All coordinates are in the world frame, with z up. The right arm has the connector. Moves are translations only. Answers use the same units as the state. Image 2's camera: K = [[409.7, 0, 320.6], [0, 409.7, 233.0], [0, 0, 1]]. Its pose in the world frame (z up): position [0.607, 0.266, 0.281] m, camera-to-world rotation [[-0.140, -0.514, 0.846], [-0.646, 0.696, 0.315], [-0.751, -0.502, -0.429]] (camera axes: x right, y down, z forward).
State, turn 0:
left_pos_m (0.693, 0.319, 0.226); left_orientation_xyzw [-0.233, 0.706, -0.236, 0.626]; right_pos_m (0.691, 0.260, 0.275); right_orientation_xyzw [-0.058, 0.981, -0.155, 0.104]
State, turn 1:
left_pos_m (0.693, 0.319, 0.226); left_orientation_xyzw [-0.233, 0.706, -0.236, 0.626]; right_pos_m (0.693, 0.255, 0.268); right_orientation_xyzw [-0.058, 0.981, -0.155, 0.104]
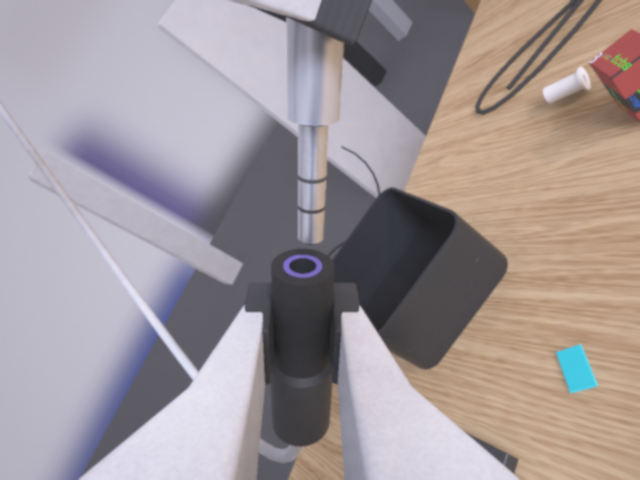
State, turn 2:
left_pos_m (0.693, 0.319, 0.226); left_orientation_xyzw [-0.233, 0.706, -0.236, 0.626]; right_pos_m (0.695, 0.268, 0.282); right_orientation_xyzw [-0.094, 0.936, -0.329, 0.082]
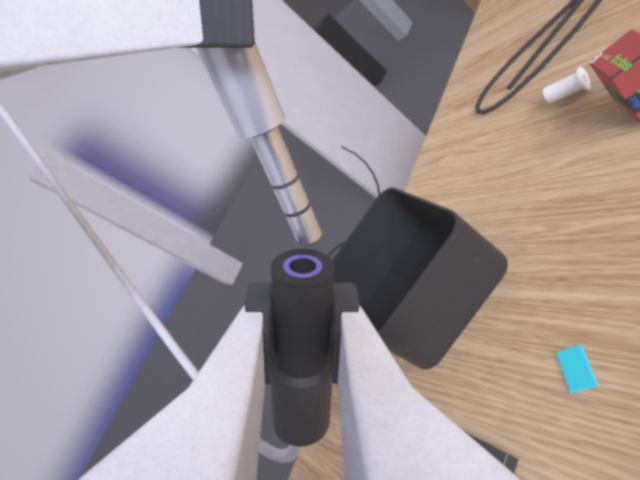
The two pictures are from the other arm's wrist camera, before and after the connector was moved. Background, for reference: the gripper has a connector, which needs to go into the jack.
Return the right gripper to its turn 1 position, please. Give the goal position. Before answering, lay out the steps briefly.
Now at (0.695, 0.268, 0.282)
Move by (-0.002, -0.013, -0.014)
x: 0.695 - 0.002 = 0.693
y: 0.268 - 0.013 = 0.255
z: 0.282 - 0.014 = 0.268
So: (0.693, 0.255, 0.268)
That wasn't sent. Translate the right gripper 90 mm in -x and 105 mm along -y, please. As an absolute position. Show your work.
Now at (0.695, 0.268, 0.282)
Move by (-0.090, -0.105, 0.000)
x: 0.695 - 0.090 = 0.605
y: 0.268 - 0.105 = 0.163
z: 0.282 + 0.000 = 0.282
So: (0.605, 0.163, 0.282)
